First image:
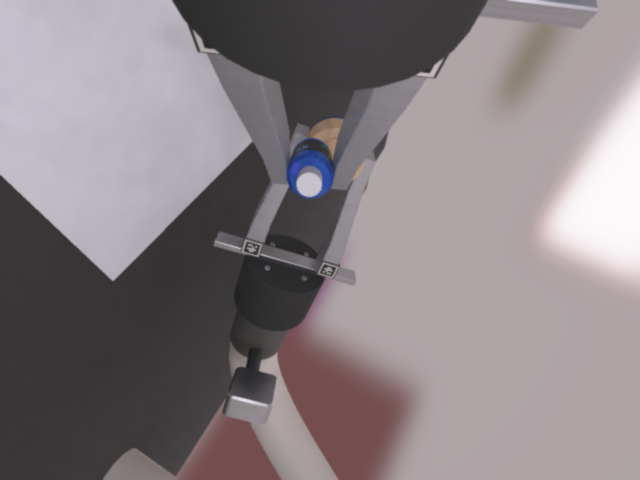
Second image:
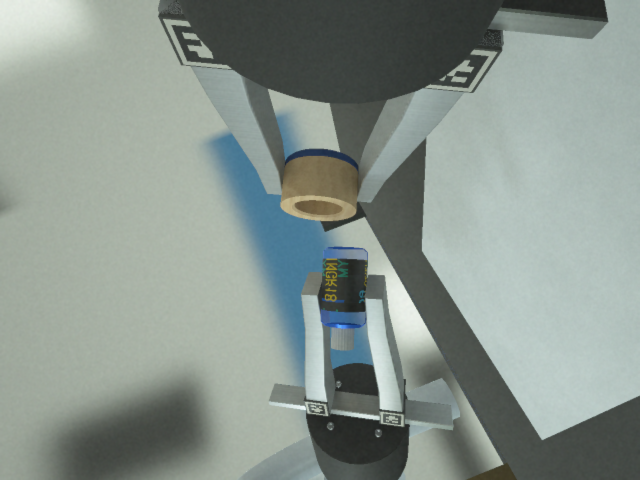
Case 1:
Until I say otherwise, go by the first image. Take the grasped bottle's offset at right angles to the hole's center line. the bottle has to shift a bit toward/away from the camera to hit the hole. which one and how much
away, 8.8 mm
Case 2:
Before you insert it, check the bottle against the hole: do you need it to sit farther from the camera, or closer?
Farther
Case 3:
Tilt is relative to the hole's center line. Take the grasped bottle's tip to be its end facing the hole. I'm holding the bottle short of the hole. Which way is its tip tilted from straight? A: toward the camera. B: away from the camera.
B
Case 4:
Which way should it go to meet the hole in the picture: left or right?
Right
